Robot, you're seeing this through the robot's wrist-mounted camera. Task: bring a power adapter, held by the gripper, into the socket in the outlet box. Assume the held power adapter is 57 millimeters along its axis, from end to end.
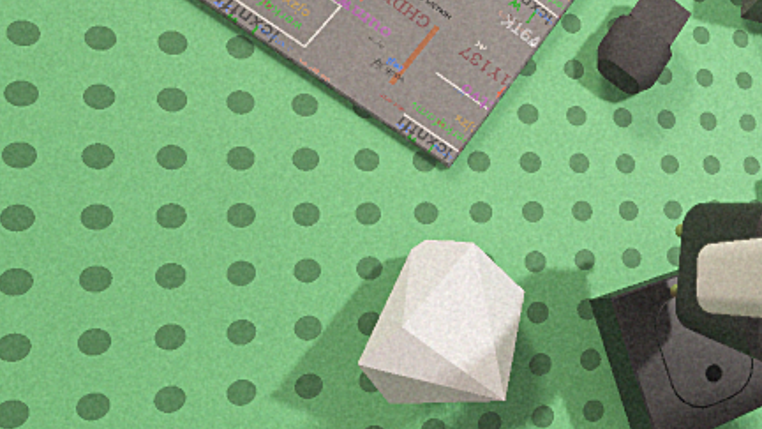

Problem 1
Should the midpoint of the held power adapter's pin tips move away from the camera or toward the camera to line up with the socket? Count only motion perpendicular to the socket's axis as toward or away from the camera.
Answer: Away
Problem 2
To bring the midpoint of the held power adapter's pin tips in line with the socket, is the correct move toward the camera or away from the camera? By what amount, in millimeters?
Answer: Away, 10 mm
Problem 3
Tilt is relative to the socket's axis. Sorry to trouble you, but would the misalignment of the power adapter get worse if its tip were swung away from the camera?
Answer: No
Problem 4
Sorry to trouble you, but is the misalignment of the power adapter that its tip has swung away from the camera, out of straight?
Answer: No
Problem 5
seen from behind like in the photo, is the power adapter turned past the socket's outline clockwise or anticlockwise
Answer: clockwise
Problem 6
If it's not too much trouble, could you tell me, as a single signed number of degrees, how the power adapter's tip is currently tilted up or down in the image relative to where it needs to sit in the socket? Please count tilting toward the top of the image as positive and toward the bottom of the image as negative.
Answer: +11°
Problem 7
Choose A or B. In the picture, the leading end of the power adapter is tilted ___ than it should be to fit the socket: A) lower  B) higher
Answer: B
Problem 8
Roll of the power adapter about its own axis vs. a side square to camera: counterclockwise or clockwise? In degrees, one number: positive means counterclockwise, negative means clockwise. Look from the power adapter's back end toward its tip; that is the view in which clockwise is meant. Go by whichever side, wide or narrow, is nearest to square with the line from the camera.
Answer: 8
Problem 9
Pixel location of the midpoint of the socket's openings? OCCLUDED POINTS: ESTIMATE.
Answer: (705, 345)
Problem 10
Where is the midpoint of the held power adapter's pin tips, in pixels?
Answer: (678, 260)
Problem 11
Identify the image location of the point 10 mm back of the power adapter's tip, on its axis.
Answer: (693, 263)
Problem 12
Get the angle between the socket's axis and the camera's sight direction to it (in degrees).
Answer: 25 deg
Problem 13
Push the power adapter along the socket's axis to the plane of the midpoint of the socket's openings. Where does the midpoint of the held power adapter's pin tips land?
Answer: (673, 261)
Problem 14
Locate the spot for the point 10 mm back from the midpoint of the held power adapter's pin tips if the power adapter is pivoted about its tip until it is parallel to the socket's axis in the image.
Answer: (690, 257)
